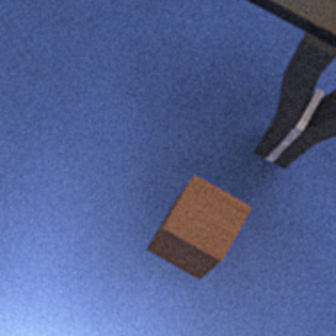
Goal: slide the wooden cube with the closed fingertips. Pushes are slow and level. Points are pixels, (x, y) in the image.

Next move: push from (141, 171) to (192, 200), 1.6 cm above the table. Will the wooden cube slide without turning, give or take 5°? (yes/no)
no
